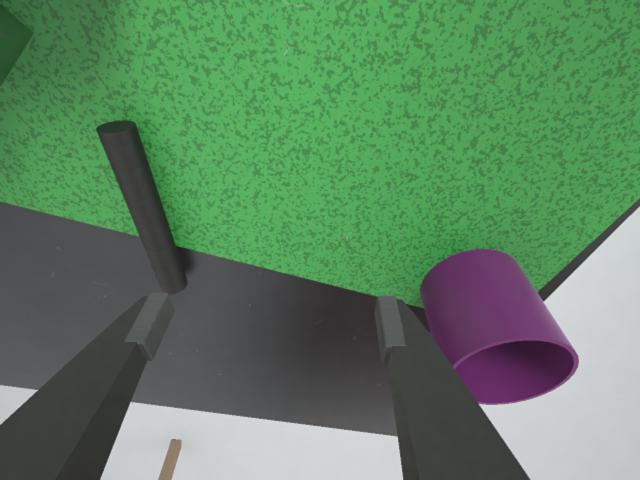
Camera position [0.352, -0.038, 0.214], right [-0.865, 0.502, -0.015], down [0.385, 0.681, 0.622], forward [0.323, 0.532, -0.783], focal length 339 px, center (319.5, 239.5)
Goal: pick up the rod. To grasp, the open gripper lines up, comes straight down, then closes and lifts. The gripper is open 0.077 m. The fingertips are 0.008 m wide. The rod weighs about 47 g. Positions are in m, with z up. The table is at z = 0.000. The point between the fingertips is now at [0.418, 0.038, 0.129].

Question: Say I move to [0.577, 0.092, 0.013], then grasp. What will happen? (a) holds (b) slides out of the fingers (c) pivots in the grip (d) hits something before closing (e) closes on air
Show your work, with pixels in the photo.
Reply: Open fingertips: [133, 296] and [220, 297]
Their height above the table: 0.013 m
Way in: clear.
Between the pads: nothing. They close 0.009 m to the side of it.
Answer: e
